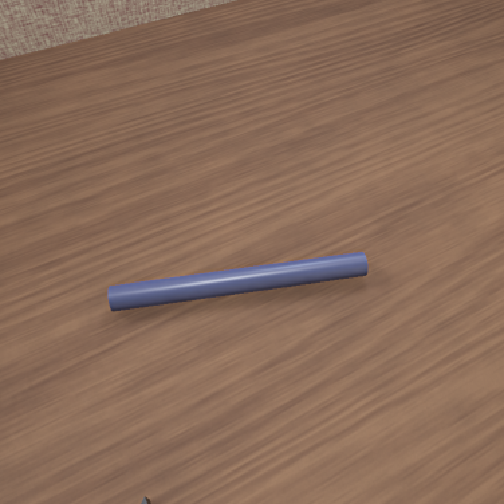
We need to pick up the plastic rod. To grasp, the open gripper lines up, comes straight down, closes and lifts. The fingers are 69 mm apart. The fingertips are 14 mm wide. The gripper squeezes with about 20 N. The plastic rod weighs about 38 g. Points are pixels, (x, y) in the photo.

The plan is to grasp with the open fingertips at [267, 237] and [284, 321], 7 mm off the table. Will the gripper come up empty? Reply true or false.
false
